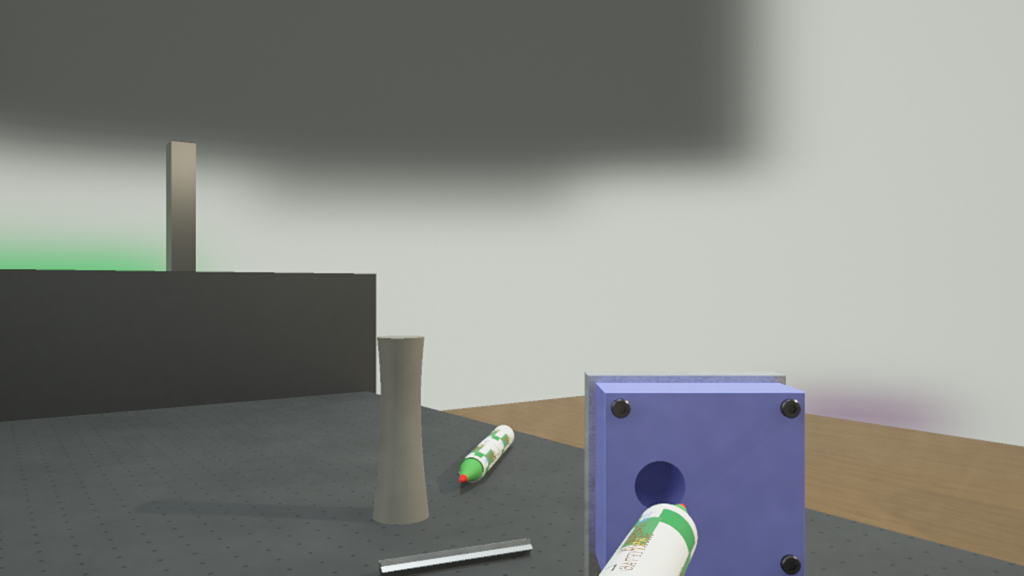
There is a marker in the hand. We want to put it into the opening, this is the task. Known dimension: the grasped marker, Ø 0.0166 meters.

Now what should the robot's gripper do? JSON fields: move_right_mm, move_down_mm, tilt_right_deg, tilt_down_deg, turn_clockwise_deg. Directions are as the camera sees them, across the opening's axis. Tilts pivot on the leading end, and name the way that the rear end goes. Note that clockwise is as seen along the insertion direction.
{"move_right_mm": -2.3, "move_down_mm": -0.3, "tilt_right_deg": 21, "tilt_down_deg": 0, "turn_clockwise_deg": 0}
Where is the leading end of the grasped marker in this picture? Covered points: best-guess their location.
(682, 506)
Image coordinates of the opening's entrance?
(660, 486)
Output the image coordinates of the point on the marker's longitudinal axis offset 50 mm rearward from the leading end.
(653, 558)
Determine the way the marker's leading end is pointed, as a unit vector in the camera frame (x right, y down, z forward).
[0.36, 0.00, 0.93]
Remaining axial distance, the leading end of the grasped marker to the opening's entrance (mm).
23.1 mm
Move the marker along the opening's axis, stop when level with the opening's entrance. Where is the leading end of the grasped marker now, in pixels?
(666, 487)
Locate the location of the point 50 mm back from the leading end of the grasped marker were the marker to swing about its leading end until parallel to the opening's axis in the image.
(728, 564)
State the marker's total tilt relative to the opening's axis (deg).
21 deg
